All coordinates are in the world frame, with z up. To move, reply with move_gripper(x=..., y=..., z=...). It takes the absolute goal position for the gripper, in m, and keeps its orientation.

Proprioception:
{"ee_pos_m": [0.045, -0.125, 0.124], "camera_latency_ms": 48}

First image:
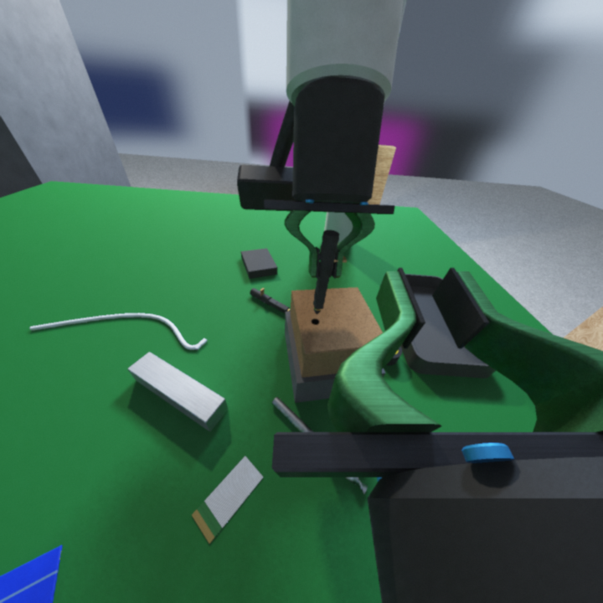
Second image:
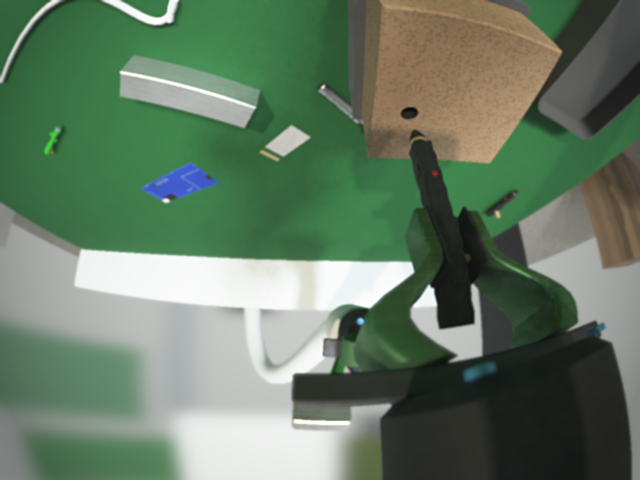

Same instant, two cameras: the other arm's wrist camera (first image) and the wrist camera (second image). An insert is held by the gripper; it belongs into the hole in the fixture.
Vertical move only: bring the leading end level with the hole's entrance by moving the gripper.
move_gripper(x=0.045, y=-0.125, z=0.113)
